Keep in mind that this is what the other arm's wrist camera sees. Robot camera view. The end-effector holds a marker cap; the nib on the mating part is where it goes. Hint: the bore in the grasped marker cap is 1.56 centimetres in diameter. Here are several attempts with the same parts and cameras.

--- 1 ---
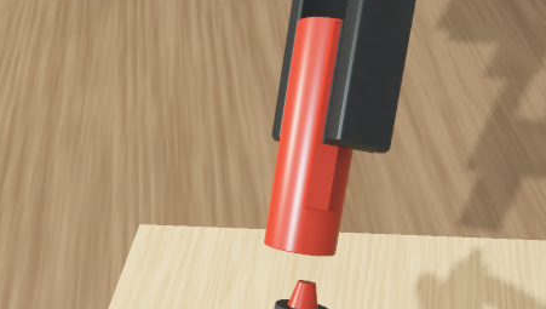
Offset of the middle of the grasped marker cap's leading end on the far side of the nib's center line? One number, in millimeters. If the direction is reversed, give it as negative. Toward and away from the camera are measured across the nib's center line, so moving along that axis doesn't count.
+2.4
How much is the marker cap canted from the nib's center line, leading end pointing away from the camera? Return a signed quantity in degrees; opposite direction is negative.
0
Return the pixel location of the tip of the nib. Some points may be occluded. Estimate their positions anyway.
(306,282)
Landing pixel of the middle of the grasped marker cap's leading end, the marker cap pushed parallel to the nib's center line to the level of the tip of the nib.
(294,278)
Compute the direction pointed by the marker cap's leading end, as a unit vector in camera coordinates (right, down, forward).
[-0.16, 0.98, 0.11]
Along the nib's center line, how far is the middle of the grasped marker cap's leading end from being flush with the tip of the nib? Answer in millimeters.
7.4 mm

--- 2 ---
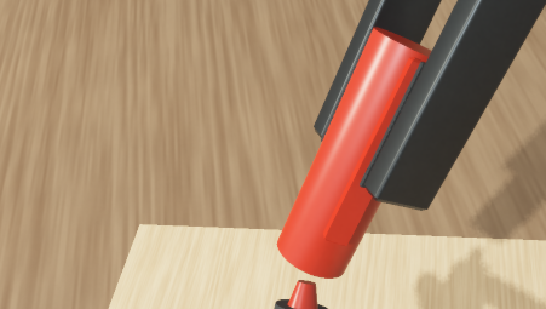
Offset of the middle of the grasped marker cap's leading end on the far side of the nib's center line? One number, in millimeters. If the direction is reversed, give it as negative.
0.0
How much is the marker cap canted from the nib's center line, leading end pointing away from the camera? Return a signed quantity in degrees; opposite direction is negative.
+20
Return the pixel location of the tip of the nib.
(306,282)
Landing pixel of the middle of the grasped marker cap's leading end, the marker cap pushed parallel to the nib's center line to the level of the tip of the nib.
(306,282)
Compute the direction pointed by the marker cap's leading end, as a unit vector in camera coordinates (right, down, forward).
[-0.38, 0.82, 0.44]
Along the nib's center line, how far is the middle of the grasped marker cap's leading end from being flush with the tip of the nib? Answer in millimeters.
6.4 mm

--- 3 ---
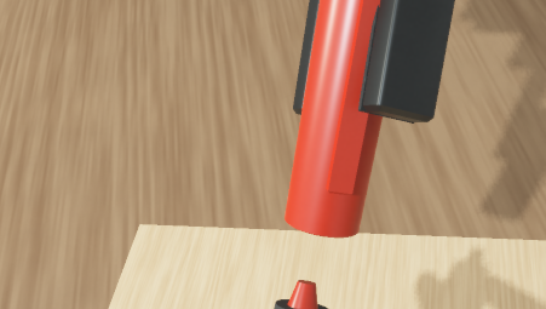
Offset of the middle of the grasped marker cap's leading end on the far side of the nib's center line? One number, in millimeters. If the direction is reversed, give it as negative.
-2.1
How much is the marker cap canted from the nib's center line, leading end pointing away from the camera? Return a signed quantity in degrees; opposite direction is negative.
+12
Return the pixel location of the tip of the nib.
(306,282)
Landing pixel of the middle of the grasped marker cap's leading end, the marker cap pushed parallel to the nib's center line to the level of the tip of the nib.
(311,284)
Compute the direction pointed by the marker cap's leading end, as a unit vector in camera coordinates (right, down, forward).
[-0.16, 0.94, 0.31]
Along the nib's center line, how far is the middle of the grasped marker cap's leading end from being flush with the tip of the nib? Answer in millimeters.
14.4 mm

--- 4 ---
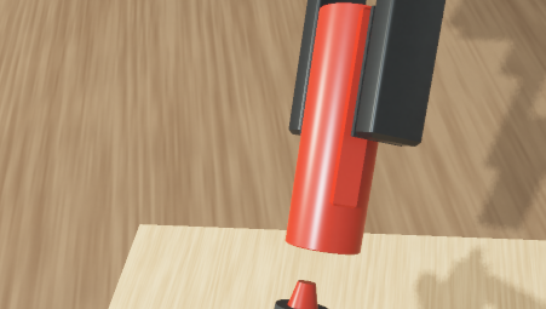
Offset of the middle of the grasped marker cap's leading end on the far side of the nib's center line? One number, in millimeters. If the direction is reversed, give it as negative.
-3.5
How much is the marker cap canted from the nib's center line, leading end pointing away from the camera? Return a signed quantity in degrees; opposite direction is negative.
0
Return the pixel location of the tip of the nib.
(306,282)
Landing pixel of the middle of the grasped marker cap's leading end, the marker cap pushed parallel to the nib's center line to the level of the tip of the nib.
(316,286)
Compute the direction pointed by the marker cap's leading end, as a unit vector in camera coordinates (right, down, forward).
[-0.15, 0.98, 0.11]
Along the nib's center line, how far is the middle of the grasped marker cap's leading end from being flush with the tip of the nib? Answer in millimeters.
9.4 mm

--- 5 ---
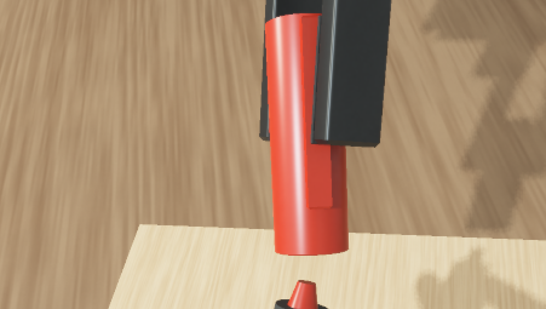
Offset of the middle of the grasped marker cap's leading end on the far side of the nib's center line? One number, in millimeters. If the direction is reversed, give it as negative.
-0.2
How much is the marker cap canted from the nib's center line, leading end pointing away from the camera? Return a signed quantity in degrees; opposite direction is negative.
0
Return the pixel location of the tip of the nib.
(306,282)
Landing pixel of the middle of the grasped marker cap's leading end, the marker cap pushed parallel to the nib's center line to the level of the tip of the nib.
(306,282)
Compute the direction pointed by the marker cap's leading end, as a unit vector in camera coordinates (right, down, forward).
[0.04, 0.99, 0.10]
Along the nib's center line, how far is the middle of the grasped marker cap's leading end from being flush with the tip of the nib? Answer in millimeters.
7.8 mm

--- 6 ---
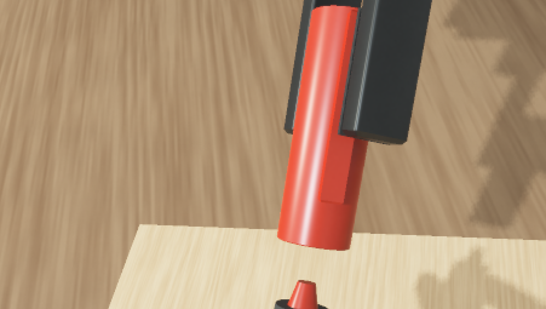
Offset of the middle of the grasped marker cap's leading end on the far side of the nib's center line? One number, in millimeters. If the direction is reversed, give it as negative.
0.0
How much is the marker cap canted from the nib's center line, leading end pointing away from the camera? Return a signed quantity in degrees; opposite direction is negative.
0
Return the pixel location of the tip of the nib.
(306,282)
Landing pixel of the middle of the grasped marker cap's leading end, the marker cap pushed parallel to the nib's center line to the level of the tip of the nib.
(306,282)
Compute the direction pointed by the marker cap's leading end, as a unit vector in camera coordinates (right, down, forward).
[-0.16, 0.98, 0.11]
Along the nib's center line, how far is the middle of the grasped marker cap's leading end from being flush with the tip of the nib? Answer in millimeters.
9.6 mm

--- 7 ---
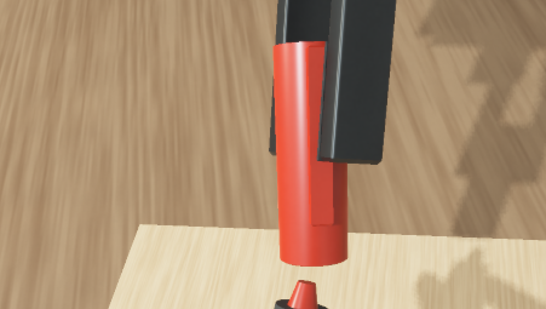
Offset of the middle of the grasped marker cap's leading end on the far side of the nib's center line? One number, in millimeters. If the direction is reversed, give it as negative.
+11.2
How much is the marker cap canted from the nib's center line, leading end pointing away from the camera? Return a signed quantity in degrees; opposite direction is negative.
+6
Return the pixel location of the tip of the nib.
(306,282)
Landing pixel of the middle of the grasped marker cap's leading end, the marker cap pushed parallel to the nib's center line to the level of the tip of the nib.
(311,274)
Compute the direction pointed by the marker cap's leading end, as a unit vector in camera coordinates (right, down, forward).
[0.03, 0.98, 0.21]
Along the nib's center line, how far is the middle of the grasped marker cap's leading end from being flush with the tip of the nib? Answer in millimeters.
4.5 mm
